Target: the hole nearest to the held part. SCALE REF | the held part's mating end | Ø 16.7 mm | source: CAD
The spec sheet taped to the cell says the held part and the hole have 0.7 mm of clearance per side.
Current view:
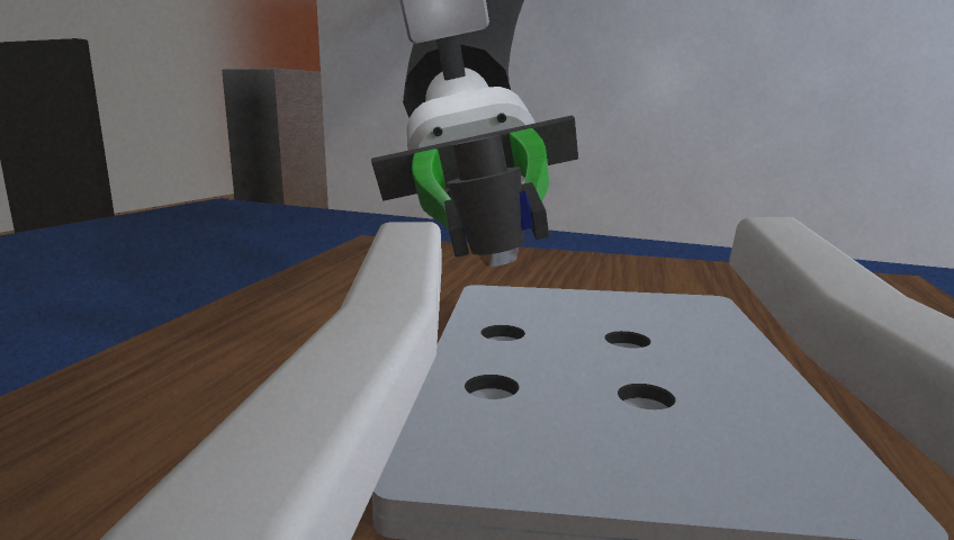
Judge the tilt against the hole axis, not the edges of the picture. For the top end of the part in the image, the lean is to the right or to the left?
left

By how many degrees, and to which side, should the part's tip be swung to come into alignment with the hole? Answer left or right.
12 degrees, left

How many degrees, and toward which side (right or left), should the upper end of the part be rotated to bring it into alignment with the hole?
12° to the right

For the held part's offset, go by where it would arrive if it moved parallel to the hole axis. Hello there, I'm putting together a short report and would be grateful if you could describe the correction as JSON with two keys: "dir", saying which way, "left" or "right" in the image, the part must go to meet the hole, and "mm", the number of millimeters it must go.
{"dir": "right", "mm": 1.5}
